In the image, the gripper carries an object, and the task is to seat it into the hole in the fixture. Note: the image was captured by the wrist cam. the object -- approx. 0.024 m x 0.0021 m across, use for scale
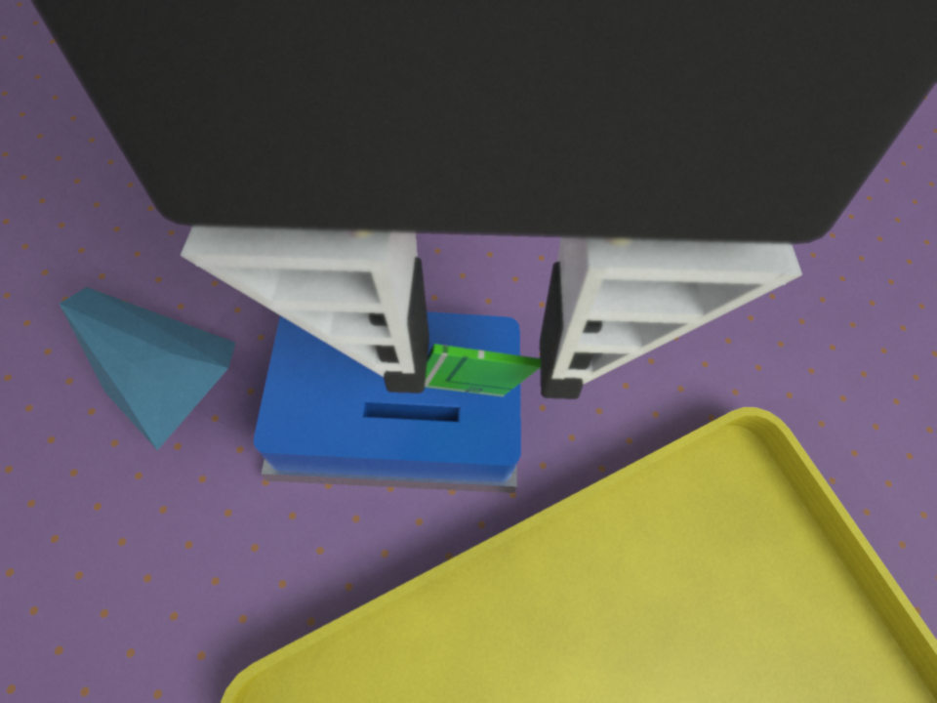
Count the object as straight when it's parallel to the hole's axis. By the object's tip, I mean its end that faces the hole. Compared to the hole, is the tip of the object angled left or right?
Left.

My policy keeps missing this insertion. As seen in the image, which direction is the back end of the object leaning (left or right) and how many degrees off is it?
Right, 9 degrees

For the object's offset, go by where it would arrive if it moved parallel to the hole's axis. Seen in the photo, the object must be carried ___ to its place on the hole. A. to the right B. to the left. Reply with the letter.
B

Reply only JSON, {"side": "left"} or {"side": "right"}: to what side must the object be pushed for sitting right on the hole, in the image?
{"side": "left"}

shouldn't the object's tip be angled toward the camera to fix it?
yes

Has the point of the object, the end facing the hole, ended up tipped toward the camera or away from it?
Away from it

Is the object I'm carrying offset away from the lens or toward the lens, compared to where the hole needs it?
It's offset away from the lens.

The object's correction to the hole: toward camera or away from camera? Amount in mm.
Toward camera, 3.7 mm.
